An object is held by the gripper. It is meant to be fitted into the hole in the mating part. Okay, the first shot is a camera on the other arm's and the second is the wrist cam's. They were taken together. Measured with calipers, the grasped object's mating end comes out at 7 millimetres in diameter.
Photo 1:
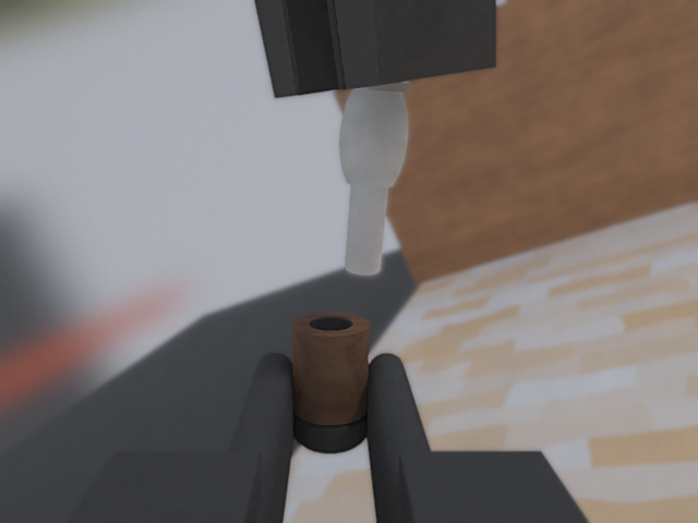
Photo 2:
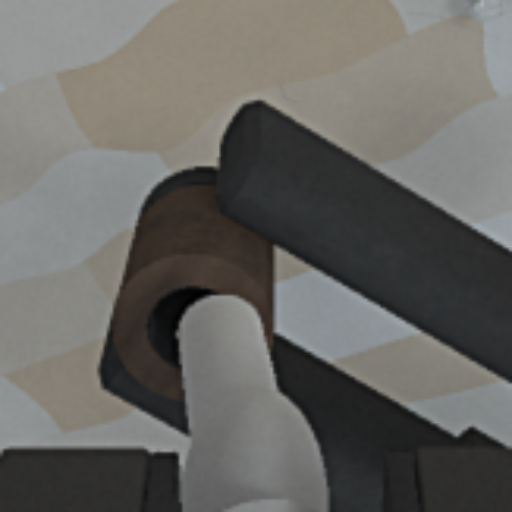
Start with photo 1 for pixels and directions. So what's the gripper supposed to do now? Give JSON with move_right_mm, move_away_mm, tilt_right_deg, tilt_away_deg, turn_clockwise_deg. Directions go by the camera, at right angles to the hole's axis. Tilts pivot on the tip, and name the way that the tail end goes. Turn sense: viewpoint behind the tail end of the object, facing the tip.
{"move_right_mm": -5.9, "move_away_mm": -0.4, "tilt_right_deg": -4, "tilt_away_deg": 6, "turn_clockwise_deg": 0}
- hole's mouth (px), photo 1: (331,323)
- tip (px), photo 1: (362,269)
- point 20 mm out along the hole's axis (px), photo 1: (331,221)
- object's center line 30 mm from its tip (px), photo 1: (376,107)
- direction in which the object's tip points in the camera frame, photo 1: [-0.07, 0.95, 0.31]
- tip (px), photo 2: (219,331)
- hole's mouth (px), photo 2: (193,328)
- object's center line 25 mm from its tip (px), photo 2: (251,504)
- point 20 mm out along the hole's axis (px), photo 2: (177,445)
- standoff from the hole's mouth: 1.07 cm
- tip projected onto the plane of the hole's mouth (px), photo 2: (224,277)
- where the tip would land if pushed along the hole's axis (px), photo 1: (361,323)
